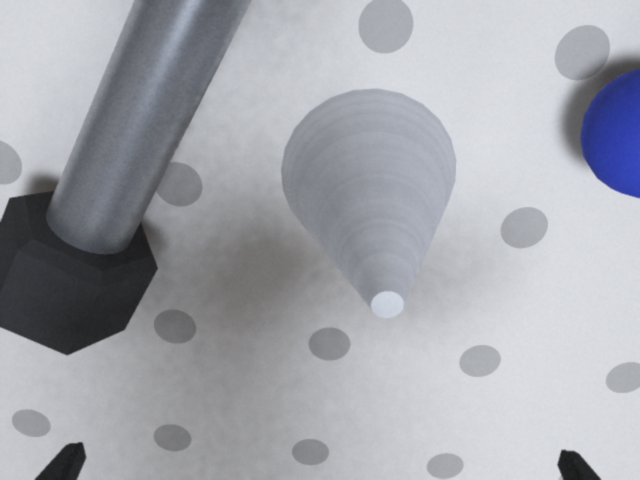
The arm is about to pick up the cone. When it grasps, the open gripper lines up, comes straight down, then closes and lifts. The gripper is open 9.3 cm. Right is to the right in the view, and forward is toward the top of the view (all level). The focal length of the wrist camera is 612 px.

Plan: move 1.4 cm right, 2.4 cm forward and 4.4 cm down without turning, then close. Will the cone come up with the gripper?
Yes.

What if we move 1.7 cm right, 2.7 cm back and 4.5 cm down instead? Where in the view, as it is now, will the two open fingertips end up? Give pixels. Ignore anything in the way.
[217, 391] and [548, 396]

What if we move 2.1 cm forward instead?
[64, 367] and [580, 375]

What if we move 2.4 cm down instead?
[121, 367] and [524, 373]

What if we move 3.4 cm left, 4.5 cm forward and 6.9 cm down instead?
[13, 117] and [370, 122]
